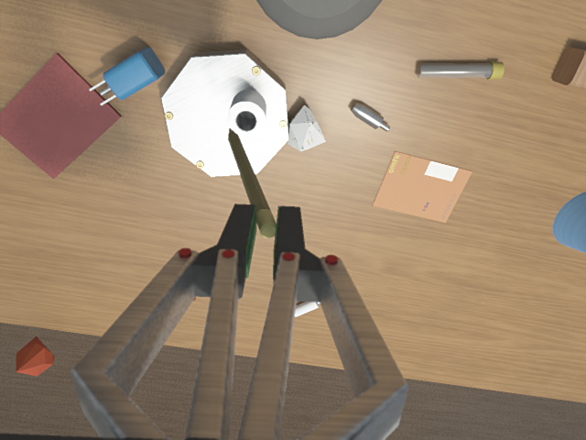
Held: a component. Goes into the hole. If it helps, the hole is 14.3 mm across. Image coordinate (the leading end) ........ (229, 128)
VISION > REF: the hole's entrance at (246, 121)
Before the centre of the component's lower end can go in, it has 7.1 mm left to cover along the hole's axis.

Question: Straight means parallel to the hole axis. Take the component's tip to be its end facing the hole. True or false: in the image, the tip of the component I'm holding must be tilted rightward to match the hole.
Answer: True
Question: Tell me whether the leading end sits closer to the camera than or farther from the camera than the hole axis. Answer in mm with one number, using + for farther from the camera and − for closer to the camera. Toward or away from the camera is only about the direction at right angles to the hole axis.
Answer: 6.1
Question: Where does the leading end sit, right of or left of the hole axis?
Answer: Left
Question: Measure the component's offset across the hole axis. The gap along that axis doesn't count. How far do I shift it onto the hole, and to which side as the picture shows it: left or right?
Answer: 10.3 mm to the right
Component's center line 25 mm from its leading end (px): (234, 139)
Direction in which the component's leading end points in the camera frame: [-0.25, -0.50, 0.83]
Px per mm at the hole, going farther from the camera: 1.3
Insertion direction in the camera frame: [-0.04, -0.50, 0.87]
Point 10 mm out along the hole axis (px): (245, 125)
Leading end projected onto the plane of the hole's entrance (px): (230, 125)
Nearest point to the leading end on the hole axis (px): (245, 124)
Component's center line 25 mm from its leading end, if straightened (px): (226, 139)
